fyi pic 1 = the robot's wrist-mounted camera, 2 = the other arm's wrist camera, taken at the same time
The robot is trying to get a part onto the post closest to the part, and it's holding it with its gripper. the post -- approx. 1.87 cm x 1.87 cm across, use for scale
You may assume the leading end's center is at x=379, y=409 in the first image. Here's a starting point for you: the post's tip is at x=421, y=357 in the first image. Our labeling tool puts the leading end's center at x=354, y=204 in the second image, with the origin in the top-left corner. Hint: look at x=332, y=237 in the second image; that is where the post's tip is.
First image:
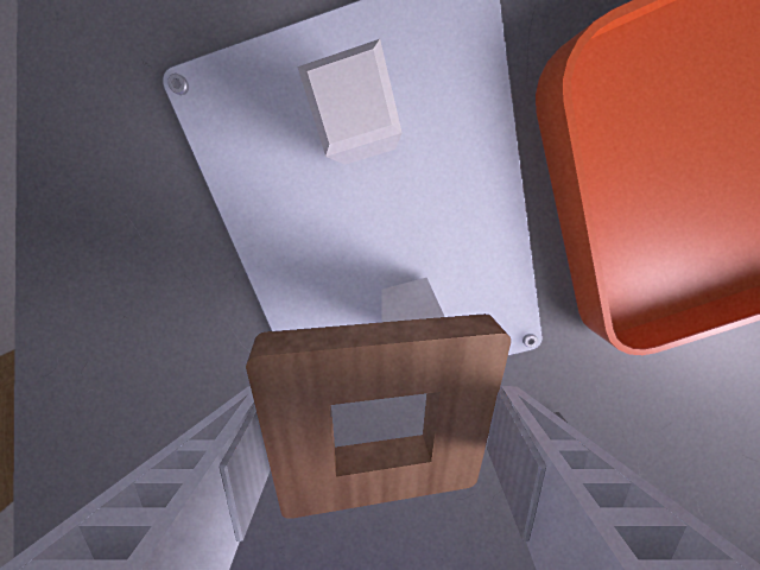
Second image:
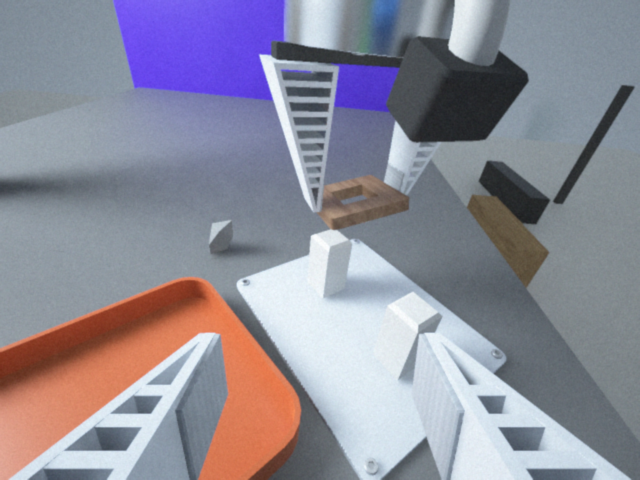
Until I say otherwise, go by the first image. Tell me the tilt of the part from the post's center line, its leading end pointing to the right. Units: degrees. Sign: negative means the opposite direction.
-9

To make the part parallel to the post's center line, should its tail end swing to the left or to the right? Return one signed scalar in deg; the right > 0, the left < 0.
-9

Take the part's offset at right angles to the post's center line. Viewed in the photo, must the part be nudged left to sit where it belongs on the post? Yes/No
No

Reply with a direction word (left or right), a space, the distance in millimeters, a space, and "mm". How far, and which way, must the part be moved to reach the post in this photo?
right 11.7 mm

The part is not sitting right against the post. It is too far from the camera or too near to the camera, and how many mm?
Too near to the camera, by 1.3 mm.

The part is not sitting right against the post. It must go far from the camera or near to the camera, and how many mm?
Far from the camera, by 1.3 mm.

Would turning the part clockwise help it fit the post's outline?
No.

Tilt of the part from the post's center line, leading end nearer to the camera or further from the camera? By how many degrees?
Nearer, 9°

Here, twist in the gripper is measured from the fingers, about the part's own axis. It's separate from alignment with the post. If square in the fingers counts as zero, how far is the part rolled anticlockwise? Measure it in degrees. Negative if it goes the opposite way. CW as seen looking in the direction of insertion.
-1
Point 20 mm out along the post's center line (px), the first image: x=432, y=404
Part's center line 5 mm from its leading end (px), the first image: x=383, y=427
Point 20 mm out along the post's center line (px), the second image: x=335, y=208
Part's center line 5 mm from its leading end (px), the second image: x=353, y=197
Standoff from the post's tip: 21.4 mm
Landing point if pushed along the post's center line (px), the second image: x=349, y=234
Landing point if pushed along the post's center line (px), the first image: x=380, y=357
